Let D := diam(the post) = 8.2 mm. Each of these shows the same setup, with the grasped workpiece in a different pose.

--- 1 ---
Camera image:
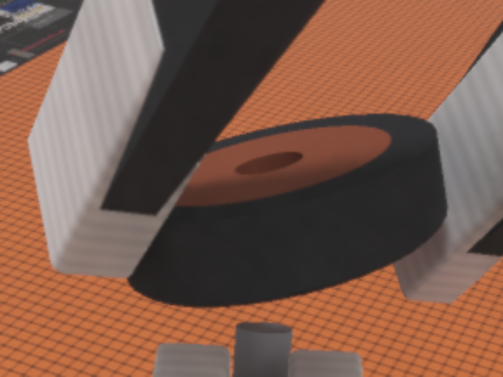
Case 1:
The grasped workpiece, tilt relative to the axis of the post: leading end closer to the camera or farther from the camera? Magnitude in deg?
11.9° farther
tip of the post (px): (264, 327)
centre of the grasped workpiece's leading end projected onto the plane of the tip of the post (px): (280, 333)
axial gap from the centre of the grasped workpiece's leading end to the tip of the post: 12.8 mm

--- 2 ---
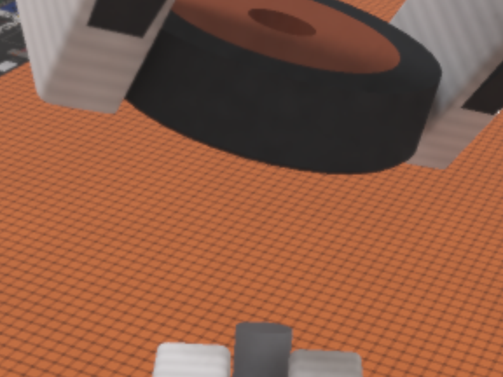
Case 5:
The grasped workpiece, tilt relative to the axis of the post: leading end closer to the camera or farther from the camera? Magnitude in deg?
19.9° farther
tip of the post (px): (264, 327)
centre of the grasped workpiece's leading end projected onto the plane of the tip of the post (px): (248, 321)
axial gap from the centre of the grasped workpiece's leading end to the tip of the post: 30.5 mm
